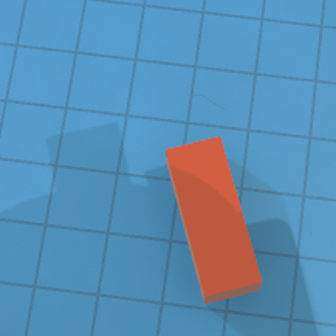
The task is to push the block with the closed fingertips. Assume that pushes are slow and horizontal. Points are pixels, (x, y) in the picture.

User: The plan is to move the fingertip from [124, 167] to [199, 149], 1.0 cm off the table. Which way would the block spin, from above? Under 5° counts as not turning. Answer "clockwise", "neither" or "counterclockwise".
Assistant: clockwise
